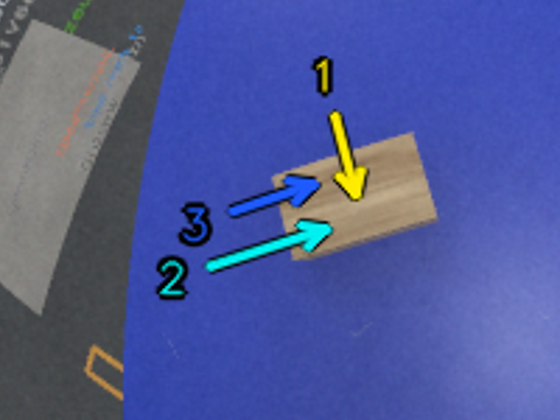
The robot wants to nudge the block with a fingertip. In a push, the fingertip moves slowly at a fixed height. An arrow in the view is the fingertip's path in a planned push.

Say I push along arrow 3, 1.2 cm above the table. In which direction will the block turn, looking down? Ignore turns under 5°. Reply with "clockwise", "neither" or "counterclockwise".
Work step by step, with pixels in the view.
The push goes from [232, 211] to [313, 184].
In the view, it goes mostly right.
The center of mass is at [356, 199].
The push's line passes above the center of mass.
Pushing right, above the center of mass, turns it clockwise.
Answer: clockwise
